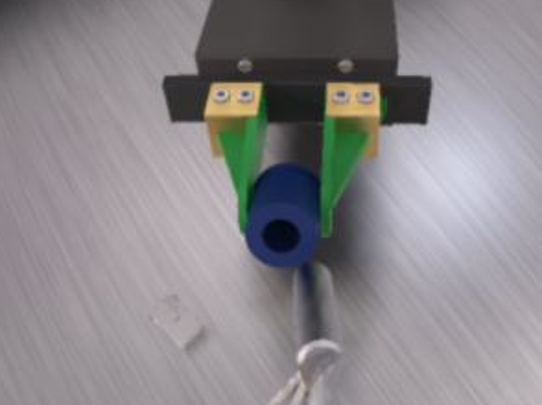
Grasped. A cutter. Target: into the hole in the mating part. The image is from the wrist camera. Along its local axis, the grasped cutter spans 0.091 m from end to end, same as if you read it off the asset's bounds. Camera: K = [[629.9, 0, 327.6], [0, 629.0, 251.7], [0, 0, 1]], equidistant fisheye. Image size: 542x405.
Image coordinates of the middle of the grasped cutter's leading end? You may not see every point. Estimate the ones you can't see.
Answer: (311, 277)
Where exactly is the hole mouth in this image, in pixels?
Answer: (280, 236)
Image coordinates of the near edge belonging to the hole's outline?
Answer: (283, 219)
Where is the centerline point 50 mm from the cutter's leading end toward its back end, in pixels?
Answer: (324, 387)
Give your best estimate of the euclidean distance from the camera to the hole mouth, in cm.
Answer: 17.1 cm
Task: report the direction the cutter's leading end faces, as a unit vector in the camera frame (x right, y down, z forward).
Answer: [-0.08, -0.41, 0.91]
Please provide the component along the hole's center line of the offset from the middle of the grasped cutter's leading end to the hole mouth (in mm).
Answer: 5.9 mm
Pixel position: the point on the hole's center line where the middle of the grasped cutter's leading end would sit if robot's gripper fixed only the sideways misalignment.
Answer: (279, 246)
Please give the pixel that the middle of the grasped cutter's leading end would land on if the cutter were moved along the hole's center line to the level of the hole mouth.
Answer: (312, 266)
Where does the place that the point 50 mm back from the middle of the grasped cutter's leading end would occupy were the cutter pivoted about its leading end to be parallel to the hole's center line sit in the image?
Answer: (301, 402)
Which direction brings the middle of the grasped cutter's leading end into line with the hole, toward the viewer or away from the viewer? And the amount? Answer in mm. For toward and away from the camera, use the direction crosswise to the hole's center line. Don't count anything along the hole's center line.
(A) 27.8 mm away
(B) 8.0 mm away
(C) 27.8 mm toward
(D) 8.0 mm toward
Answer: D
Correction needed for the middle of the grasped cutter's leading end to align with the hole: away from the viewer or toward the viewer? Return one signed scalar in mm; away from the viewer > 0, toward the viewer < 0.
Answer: -8.0
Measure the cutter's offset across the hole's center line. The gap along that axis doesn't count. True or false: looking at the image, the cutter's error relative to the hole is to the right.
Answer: True
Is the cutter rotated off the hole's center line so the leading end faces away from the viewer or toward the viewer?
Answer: Away
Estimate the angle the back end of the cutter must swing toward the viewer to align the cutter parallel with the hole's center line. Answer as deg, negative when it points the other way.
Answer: -5
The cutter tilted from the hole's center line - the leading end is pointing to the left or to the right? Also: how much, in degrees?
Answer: Left, 5 degrees
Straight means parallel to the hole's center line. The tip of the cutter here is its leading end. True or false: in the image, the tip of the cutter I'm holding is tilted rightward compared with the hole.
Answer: False
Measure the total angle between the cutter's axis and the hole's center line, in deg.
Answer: 7 degrees
